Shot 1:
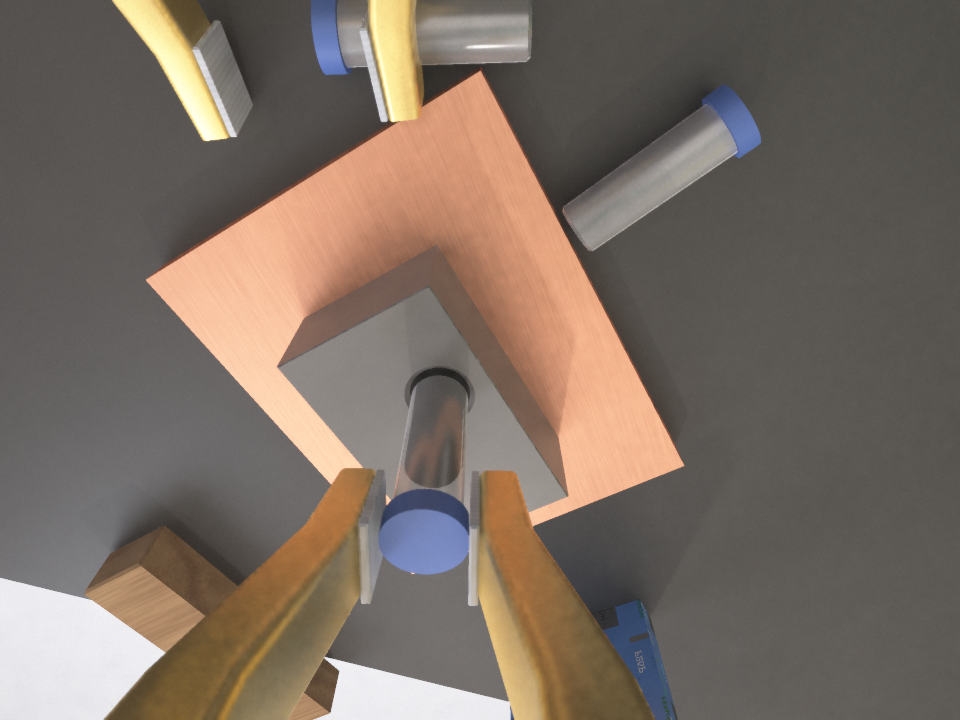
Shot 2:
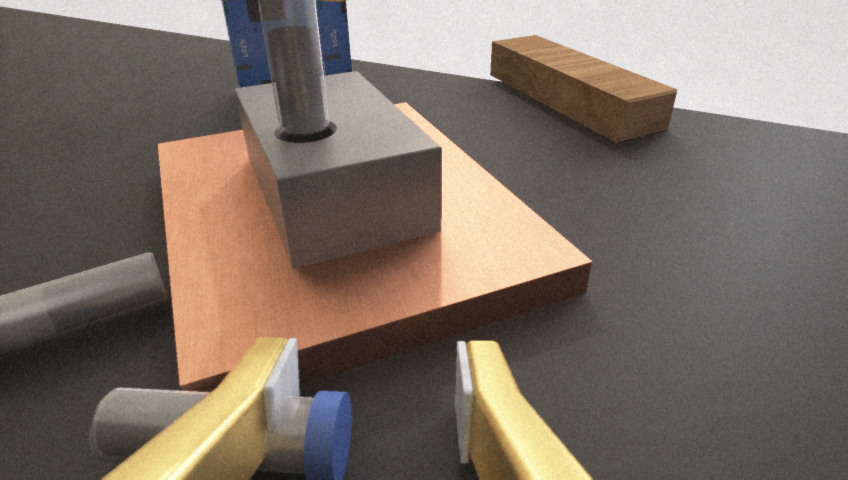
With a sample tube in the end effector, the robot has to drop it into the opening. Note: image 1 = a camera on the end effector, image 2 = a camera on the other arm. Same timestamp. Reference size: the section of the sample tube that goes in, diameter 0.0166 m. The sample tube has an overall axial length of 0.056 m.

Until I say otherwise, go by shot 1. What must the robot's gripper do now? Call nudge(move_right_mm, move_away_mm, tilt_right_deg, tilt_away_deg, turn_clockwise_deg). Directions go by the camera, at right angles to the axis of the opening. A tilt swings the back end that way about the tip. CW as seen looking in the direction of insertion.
nudge(-0.1, 0.3, 0, 0, 0)
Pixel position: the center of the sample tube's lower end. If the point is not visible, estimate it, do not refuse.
(439, 397)
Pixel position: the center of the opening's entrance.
(439, 395)
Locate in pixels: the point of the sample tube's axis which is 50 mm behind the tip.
(426, 522)
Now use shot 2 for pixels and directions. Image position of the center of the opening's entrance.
(305, 130)
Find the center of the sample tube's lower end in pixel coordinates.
(304, 126)
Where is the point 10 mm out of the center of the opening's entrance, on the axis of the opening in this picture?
(301, 101)
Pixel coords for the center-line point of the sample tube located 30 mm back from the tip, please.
(291, 34)
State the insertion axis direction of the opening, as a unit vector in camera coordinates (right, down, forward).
[0.01, 0.83, 0.56]
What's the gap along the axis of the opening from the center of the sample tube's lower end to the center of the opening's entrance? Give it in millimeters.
1 mm
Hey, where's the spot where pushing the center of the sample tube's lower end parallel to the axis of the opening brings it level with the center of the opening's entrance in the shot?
(305, 130)
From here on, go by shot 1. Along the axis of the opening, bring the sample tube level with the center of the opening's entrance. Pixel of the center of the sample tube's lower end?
(440, 395)
